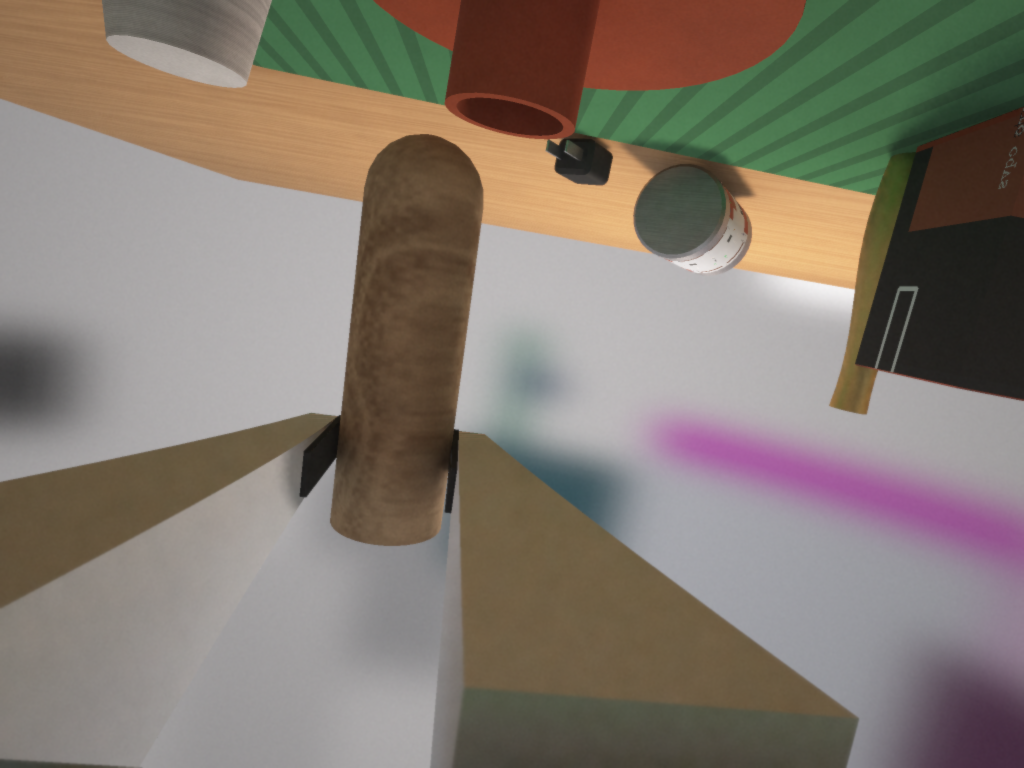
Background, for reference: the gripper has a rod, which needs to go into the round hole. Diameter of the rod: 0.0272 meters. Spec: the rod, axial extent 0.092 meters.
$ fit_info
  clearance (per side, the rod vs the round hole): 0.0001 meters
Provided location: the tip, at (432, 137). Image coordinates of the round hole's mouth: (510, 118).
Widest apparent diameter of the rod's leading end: 24 px
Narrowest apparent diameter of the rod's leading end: 6 px
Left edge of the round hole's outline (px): (456, 105)
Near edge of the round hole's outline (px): (516, 102)
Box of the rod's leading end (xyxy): [420, 133, 443, 141]
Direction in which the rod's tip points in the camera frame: [0.14, -0.98, -0.15]
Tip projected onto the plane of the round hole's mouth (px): (440, 81)
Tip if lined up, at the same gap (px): (501, 167)
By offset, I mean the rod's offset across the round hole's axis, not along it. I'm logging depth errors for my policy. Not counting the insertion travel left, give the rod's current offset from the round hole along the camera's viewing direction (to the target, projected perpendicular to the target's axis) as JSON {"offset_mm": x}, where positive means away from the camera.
{"offset_mm": -16}
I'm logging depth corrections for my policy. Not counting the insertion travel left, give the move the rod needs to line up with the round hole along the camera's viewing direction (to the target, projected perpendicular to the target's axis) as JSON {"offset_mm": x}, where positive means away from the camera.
{"offset_mm": 16}
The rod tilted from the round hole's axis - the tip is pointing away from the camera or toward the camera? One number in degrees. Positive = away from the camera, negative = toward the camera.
1
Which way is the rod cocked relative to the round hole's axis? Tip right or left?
Left
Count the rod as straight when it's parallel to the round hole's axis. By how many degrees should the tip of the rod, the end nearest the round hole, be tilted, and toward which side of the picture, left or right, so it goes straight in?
2° to the right
